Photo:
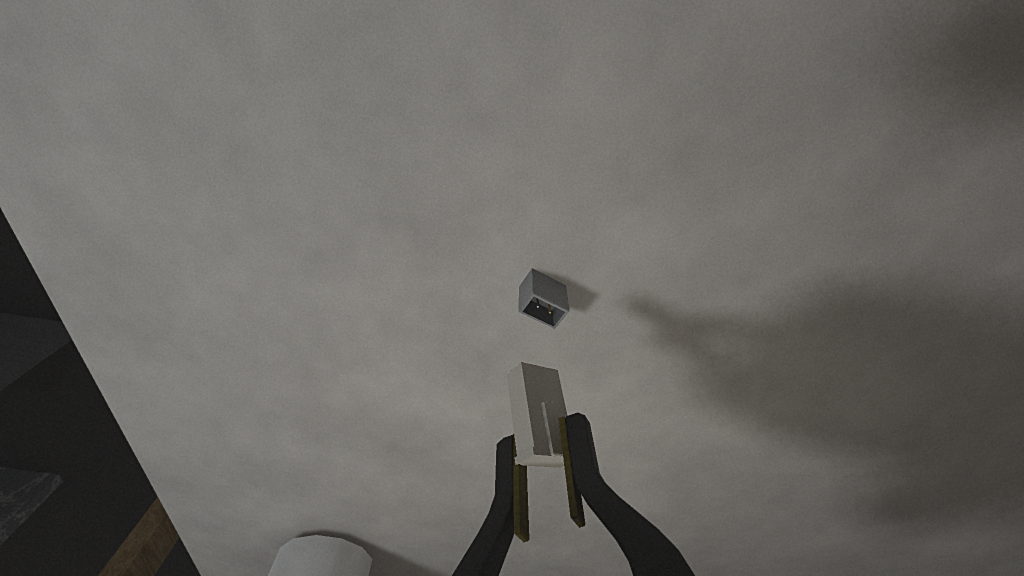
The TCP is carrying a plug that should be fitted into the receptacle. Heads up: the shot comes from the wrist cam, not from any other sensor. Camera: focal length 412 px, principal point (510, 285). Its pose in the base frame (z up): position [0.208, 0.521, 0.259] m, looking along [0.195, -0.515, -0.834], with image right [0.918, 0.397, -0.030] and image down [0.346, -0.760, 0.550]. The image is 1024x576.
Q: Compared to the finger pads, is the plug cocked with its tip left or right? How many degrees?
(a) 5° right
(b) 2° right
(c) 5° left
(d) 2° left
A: b
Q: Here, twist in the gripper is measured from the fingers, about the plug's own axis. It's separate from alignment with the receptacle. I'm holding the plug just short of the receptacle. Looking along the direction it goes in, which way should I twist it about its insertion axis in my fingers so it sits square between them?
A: Clockwise
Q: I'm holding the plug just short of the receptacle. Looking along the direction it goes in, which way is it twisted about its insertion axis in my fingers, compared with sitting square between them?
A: Counterclockwise
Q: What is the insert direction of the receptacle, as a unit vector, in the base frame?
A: [0.00, 0.00, -1.00]
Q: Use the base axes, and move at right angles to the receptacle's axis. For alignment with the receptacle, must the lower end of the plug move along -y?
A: Yes
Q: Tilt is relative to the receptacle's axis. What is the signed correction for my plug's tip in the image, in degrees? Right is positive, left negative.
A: 7°
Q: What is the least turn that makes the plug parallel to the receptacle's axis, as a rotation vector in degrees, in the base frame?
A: [-13, -15, 0]
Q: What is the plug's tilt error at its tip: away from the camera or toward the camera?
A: The tip is off by 18° toward the camera.
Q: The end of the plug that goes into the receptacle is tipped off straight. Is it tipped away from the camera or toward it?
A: toward
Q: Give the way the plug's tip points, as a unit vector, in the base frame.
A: [-0.26, 0.22, -0.94]
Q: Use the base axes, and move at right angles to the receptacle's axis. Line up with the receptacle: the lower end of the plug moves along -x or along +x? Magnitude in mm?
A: +x, 7 mm
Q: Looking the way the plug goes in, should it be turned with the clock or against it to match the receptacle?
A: Against it
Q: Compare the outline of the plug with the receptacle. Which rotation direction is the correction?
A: Counterclockwise
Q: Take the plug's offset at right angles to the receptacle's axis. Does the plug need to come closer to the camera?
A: No.
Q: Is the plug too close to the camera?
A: Yes.
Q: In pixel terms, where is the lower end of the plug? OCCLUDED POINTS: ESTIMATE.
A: (532, 371)
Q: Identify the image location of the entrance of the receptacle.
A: (544, 311)
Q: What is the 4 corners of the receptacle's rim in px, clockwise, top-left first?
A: (533, 296), (565, 312), (553, 326), (522, 311)
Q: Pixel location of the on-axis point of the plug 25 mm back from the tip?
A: (545, 447)
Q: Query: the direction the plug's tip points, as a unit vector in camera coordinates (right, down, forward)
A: [-0.12, -0.77, 0.62]
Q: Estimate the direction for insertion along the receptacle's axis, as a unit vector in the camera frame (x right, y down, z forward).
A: [0.03, -0.55, 0.83]
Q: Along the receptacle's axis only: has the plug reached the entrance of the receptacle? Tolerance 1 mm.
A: No
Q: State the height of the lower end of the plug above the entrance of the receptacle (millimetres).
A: 40 mm
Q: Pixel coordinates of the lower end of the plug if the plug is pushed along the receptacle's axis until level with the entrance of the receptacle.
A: (530, 300)
